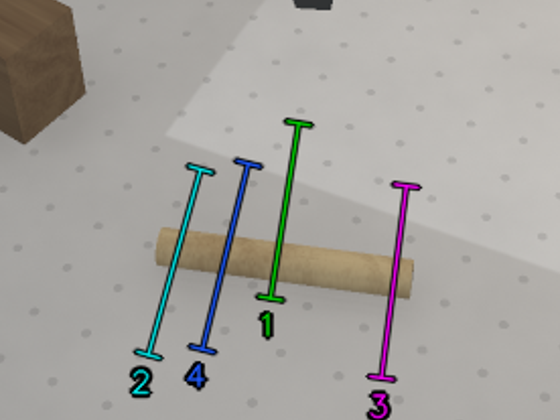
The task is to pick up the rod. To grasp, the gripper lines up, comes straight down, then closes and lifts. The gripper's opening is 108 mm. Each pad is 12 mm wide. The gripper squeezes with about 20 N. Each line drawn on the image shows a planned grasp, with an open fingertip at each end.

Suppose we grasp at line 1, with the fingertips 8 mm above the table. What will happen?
It's held firmly, and lifts cleanly.
